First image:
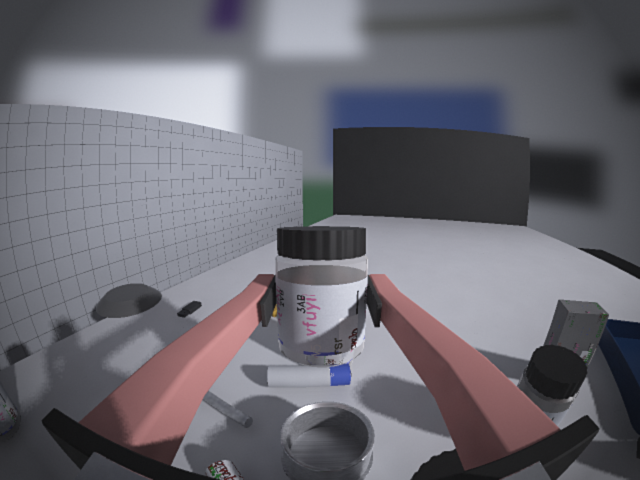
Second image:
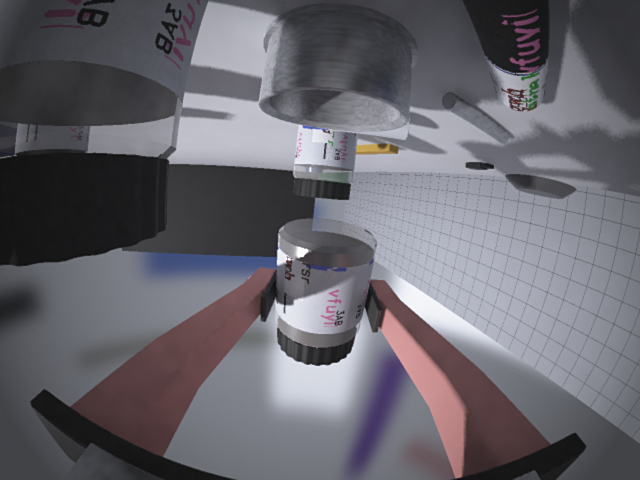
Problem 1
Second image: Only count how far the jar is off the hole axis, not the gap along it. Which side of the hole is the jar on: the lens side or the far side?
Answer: the far side
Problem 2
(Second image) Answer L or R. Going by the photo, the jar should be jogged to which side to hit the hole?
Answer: L
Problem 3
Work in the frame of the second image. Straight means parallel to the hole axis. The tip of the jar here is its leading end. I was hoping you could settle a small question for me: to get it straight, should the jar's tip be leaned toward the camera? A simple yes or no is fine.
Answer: No
